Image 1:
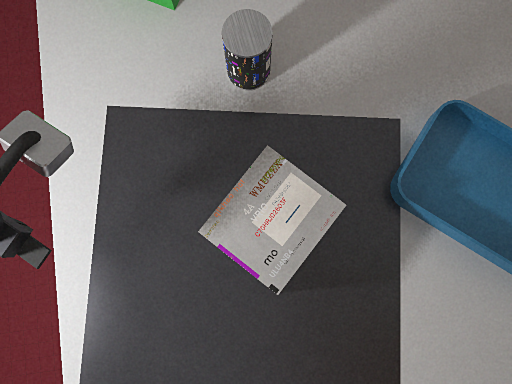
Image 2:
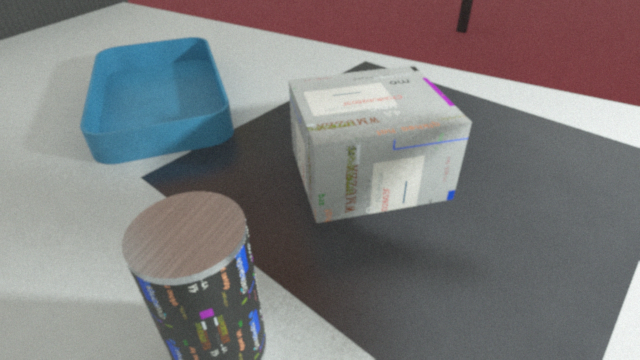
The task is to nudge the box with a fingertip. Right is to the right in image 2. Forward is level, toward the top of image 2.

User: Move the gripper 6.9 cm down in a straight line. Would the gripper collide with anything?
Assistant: No
